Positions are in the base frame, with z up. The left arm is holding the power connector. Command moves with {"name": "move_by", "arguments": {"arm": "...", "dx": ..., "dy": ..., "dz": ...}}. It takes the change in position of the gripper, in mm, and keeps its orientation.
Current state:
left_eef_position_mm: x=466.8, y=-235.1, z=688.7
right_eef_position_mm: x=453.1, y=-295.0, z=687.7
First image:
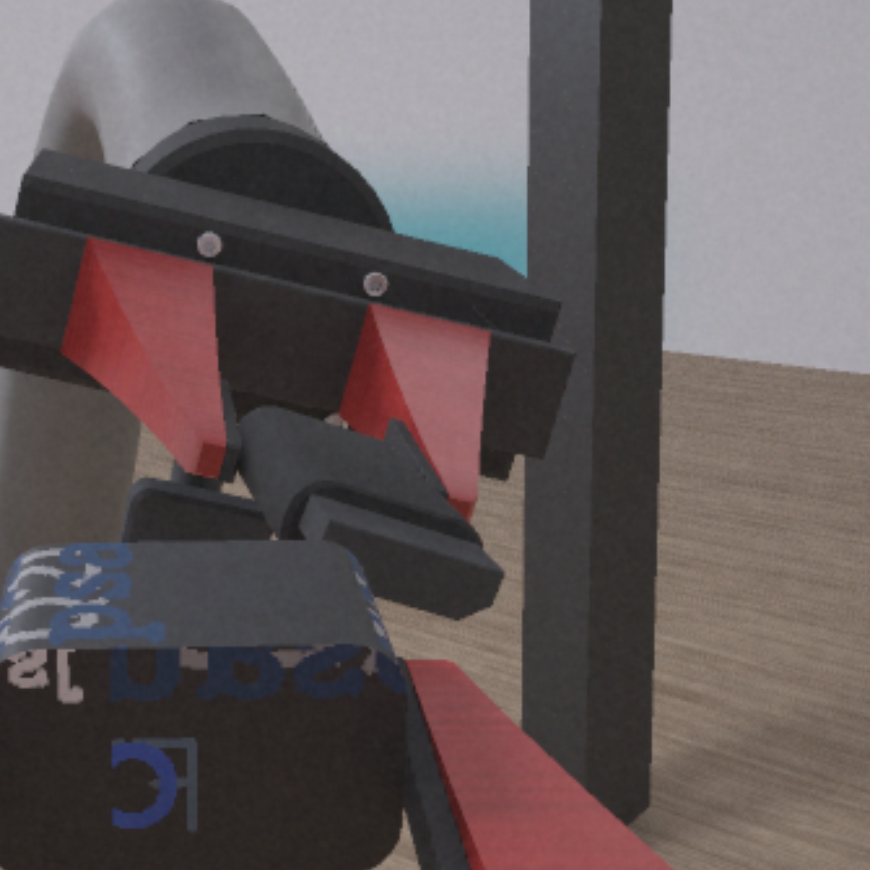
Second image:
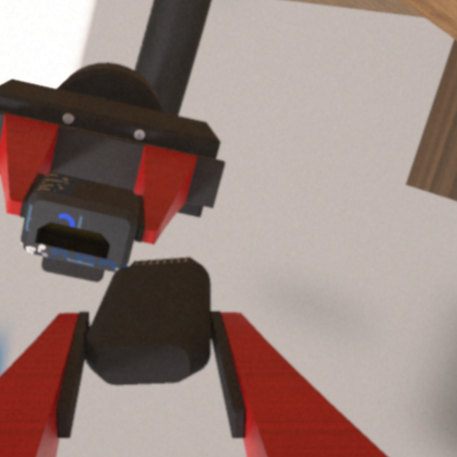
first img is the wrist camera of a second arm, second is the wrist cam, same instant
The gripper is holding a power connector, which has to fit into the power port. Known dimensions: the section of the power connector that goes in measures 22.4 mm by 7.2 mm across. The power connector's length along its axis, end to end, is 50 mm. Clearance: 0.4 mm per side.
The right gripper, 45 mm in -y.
{"name": "move_by", "arguments": {"arm": "right", "dx": 0.0, "dy": -45.0, "dz": 0.0}}
